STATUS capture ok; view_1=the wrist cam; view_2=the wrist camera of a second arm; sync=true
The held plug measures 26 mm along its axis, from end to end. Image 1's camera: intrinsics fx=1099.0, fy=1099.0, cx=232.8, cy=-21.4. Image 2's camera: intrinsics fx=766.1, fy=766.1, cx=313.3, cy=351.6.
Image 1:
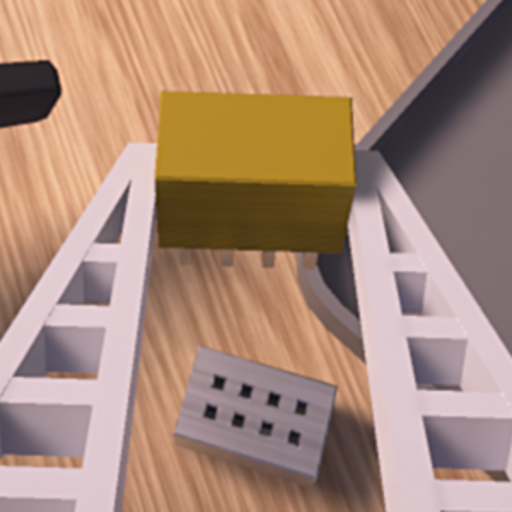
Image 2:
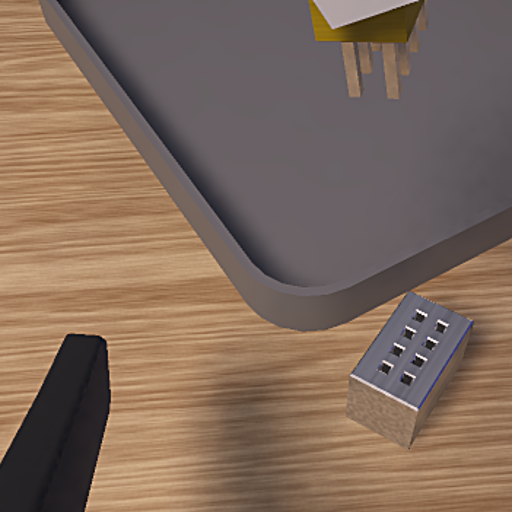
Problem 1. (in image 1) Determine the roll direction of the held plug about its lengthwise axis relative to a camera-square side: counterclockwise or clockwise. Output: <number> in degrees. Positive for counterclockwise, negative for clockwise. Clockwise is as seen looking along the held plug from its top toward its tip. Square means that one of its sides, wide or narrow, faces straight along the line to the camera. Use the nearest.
3.2
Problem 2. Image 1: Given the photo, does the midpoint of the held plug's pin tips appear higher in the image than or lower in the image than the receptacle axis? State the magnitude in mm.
Higher, 11 mm
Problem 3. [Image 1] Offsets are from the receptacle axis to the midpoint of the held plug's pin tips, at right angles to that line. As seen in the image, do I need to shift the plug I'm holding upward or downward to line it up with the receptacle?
downward
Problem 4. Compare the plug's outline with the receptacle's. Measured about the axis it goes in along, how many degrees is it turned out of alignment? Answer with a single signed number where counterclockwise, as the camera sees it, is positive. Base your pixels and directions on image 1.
+14.4 degrees
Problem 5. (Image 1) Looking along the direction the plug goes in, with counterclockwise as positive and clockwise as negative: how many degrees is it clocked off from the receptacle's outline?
14.4°
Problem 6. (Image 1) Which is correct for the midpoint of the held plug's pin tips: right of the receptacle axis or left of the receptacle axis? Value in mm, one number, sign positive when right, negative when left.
-3
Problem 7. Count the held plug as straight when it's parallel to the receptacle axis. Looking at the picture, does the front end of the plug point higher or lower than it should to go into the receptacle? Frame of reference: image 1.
lower
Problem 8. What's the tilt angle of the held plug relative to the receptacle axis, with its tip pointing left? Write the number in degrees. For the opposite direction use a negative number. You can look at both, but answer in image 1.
0.9
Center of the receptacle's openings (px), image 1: (256, 409)
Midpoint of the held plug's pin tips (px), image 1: (247, 242)
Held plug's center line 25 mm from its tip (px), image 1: (255, 139)
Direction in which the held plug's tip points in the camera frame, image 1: [-0.02, 0.64, 0.77]
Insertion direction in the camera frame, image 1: [-0.01, 0.48, 0.88]
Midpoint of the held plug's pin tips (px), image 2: (390, 59)
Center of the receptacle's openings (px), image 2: (413, 346)
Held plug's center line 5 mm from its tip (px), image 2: (386, 24)
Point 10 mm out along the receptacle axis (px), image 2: (419, 318)
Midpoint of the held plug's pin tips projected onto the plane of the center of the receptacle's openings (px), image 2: (359, 345)
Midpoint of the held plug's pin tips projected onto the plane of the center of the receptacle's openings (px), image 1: (239, 345)
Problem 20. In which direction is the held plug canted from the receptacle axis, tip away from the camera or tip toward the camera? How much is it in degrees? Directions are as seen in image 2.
Toward, 1.9 degrees
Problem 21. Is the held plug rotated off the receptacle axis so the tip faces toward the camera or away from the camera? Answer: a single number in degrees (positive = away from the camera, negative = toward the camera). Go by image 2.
-1.9
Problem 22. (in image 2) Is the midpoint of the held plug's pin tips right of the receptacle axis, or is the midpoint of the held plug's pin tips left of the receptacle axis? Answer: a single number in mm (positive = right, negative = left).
-11
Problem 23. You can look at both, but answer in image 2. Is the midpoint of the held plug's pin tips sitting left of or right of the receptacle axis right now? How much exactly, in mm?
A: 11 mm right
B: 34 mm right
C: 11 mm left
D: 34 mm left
C
